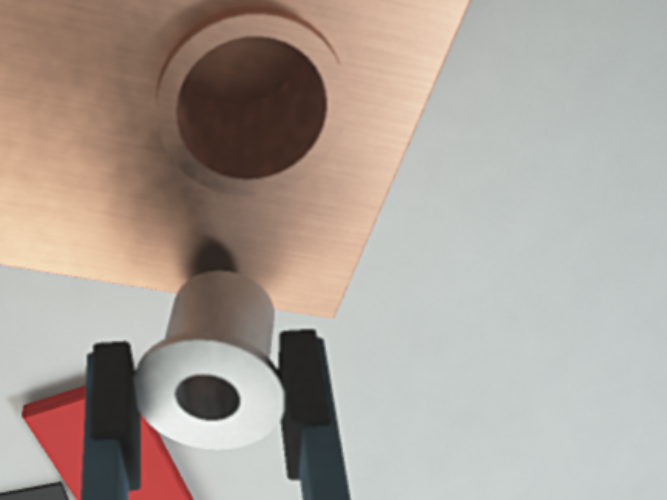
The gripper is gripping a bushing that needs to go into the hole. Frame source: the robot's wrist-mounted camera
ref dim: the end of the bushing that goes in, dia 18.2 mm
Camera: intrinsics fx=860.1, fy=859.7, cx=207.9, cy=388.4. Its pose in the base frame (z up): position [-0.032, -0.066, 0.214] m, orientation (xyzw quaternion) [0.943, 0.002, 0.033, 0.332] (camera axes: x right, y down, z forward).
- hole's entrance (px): (251, 112)
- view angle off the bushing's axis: 40°
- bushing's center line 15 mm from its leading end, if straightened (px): (228, 369)

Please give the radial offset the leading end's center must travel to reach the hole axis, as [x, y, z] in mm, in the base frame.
[2.9, 36.0, 3.1]
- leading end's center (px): (223, 312)
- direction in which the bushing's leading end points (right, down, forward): [0.13, -0.70, 0.71]

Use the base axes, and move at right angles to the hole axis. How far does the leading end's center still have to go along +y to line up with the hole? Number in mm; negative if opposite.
+36.0
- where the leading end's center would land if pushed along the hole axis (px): (222, 301)
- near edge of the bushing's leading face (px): (218, 271)
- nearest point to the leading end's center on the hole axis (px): (253, 121)
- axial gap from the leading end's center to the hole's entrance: 3.1 mm
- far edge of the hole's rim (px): (258, 178)

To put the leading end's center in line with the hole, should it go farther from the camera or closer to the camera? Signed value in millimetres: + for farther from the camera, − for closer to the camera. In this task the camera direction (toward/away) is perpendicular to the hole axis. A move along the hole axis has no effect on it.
-35.3

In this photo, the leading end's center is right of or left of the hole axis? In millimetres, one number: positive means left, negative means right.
+8.4

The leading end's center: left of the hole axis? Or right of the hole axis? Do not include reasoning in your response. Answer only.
left
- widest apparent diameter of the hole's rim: 153 px
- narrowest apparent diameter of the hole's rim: 141 px
